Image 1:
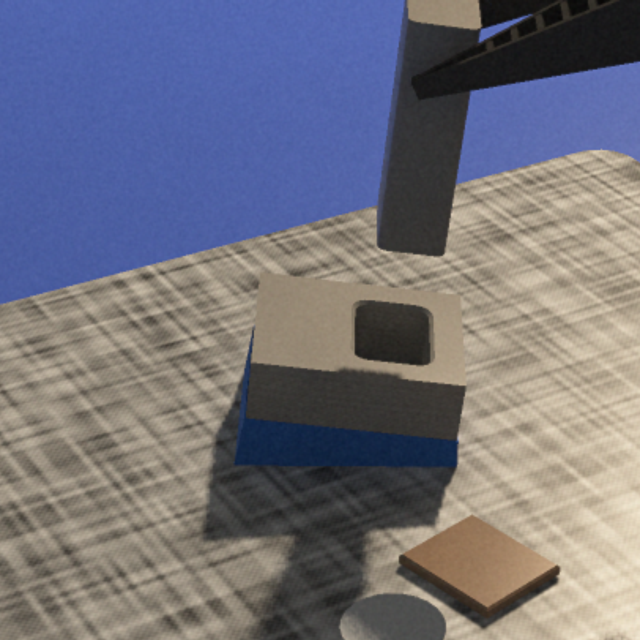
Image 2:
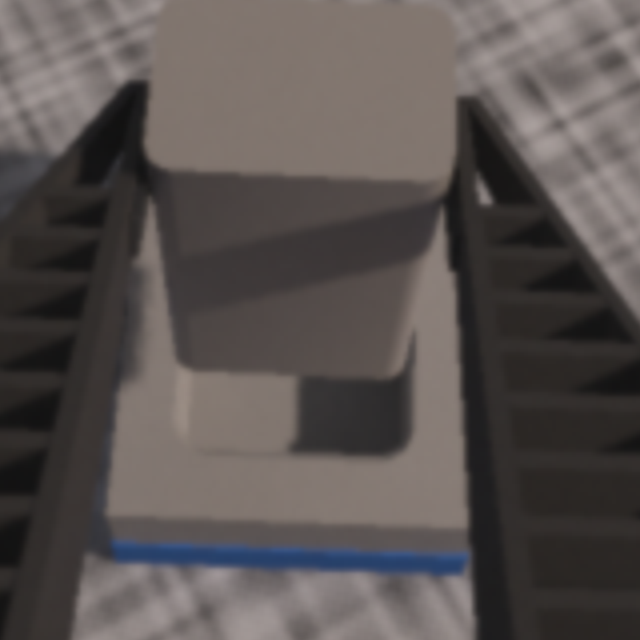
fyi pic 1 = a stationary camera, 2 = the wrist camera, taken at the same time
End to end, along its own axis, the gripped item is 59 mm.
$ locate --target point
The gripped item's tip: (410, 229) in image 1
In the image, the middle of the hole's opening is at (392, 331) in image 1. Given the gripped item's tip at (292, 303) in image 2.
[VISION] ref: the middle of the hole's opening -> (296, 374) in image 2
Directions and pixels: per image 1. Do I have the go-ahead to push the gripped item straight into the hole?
Yes. It's lined up and straight, so slide it straight in.
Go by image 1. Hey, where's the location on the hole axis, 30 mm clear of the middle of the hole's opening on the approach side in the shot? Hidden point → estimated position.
(407, 230)
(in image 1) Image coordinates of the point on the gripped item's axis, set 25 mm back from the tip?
(423, 137)
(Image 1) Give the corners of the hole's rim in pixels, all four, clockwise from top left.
(355, 300), (429, 308), (431, 365), (354, 356)
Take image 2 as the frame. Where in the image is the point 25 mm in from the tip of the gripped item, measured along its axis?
(296, 225)
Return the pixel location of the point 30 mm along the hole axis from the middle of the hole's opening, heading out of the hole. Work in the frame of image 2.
(301, 301)
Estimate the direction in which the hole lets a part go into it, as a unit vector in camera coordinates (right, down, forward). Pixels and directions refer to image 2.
[-0.06, 0.51, 0.86]
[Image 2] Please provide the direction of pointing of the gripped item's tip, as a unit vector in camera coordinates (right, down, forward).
[-0.06, 0.51, 0.86]
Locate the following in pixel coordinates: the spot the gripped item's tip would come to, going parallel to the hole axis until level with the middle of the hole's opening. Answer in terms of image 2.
(288, 378)
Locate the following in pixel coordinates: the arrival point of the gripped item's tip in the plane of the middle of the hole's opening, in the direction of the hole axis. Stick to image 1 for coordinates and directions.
(395, 334)
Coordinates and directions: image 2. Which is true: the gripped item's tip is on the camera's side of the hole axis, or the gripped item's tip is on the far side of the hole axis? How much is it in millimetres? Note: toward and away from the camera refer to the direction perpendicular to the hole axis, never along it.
1 mm to the camera's side
